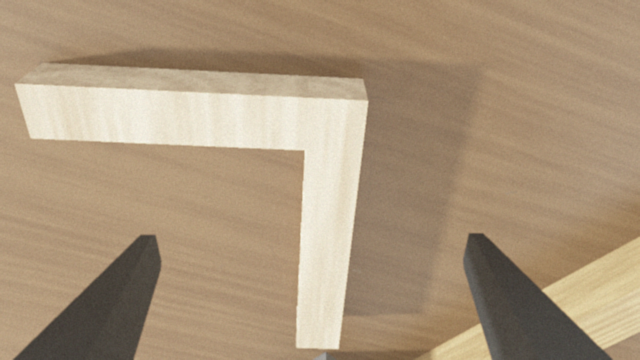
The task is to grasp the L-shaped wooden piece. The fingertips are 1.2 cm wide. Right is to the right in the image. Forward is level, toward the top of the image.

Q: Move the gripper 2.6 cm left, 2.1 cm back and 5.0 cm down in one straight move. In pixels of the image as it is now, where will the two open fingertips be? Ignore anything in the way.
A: (132, 202) and (349, 202)

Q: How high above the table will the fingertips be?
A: 2.8 cm

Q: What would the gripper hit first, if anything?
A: Nothing

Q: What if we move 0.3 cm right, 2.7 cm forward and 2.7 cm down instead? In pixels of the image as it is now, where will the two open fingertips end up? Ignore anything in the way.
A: (176, 109) and (464, 109)

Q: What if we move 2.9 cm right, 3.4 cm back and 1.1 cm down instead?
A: (279, 305) and (530, 303)
